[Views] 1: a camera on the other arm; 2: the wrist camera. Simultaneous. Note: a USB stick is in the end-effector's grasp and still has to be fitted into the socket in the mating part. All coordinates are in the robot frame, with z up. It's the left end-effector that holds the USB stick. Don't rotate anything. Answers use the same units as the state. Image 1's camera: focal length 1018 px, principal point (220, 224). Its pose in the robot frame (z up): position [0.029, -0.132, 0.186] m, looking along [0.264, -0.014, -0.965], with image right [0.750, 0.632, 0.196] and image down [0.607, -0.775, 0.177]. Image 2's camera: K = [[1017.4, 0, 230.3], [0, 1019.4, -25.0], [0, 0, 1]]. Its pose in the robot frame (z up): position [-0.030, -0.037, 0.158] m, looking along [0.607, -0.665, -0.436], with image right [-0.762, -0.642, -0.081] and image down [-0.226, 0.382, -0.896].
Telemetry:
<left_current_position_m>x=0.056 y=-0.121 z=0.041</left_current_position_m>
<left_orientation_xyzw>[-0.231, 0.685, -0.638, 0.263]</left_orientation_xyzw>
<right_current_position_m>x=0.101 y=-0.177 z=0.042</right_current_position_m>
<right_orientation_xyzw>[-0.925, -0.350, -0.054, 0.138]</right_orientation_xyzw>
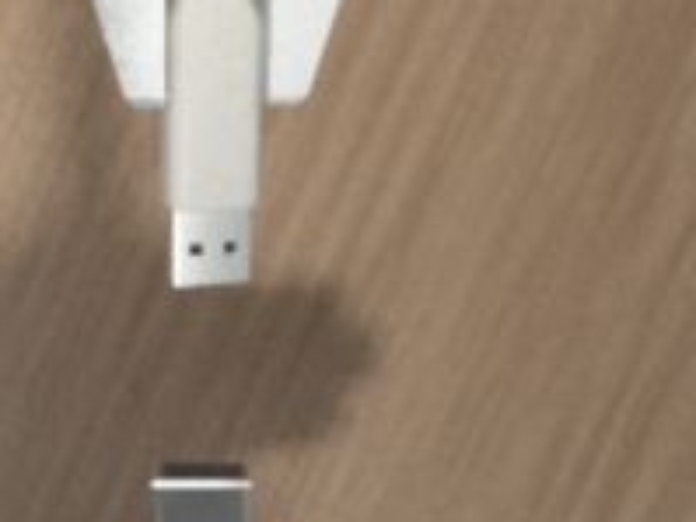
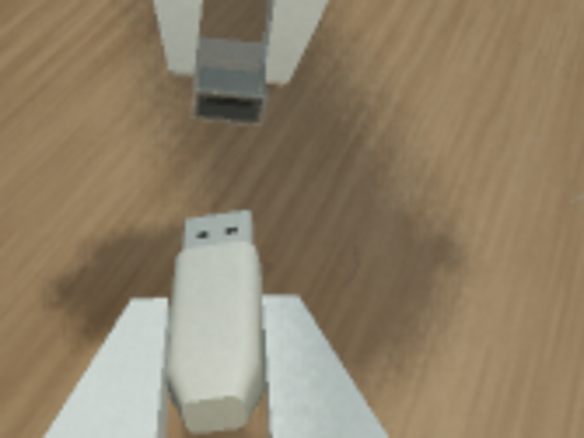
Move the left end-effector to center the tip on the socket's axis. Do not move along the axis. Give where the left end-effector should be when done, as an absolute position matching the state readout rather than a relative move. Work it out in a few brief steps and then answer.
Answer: Now at x=0.056 y=-0.121 z=0.041
Move by x=-0.002 y=-0.002 z=0.007
x: 0.056 - 0.002 = 0.054
y: -0.121 - 0.002 = -0.123
z: 0.041 + 0.007 = 0.048
Answer: x=0.054 y=-0.123 z=0.048

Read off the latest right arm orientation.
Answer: [-0.925, -0.350, -0.054, 0.138]
